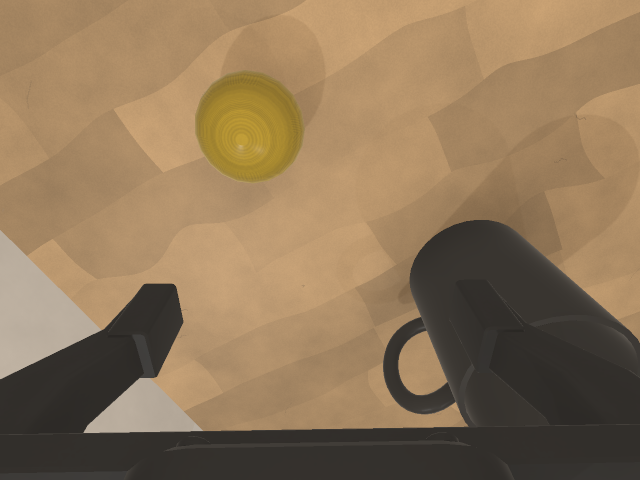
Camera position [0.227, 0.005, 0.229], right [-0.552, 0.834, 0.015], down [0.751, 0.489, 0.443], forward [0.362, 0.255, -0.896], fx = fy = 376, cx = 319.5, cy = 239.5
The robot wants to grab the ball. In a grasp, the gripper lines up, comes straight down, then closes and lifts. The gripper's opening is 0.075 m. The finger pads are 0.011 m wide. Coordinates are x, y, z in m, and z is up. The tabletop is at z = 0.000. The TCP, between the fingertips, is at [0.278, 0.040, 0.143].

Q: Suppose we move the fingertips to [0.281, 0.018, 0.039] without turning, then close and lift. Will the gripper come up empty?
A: Yes
